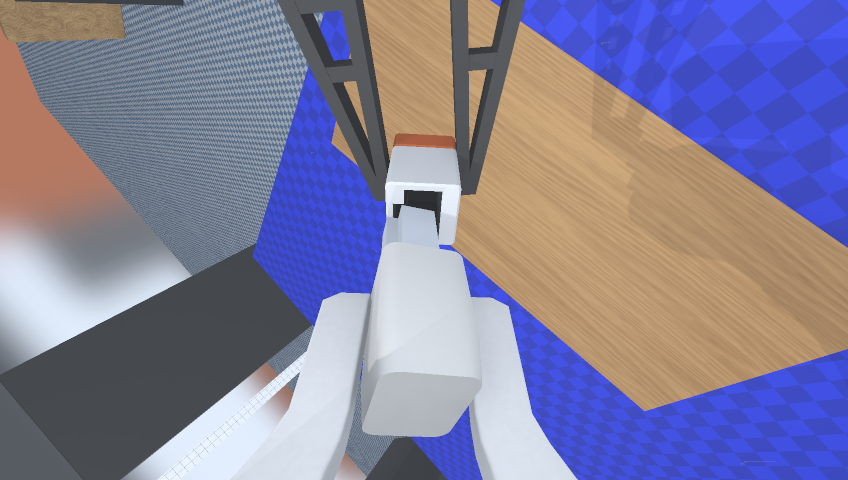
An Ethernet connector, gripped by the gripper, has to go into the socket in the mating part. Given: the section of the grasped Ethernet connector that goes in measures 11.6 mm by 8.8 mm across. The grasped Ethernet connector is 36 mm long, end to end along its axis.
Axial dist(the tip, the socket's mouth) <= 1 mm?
yes
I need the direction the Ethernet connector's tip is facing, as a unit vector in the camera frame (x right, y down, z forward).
[-0.07, -0.63, 0.77]
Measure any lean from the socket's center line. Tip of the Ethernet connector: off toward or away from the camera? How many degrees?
Away, 1.5°
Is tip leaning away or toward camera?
away
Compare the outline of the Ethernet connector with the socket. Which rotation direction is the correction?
Counterclockwise
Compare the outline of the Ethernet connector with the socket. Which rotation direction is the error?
Clockwise
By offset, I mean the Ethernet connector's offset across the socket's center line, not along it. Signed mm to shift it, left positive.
-2.1 mm
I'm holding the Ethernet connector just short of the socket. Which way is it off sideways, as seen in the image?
Left.
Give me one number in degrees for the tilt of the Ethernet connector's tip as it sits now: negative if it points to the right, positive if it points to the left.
+3.9°
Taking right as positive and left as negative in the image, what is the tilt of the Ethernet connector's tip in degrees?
-3.9°
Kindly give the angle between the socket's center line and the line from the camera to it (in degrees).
36.3°
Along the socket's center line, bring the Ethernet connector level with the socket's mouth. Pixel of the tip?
[411, 228]
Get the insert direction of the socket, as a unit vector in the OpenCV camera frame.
[0.00, -0.65, 0.76]
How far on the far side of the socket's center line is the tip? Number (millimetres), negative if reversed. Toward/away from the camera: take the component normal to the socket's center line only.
3.2
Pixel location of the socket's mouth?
[422, 216]
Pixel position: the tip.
[411, 230]
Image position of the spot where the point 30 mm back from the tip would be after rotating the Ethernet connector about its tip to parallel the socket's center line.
[401, 365]
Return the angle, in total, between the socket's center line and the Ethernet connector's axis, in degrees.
4.2°
